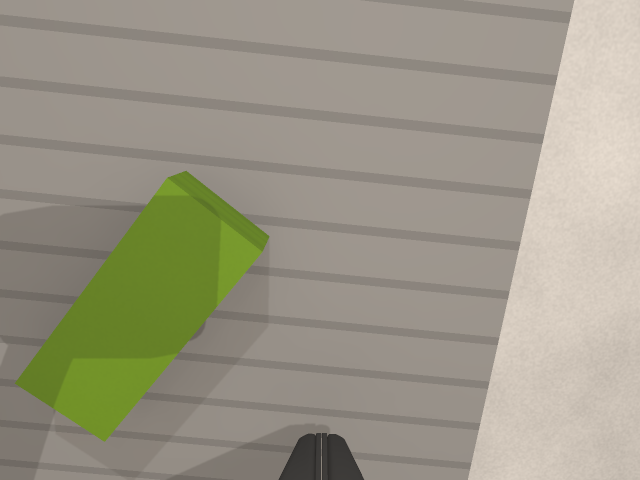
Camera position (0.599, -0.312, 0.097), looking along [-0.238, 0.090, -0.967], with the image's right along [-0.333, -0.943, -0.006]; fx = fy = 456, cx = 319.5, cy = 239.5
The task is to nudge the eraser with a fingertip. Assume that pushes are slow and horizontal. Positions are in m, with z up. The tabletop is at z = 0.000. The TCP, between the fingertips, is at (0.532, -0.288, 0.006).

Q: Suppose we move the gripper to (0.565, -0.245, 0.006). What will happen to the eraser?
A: It slides, and turns clockwise by about 25° (seen from above).
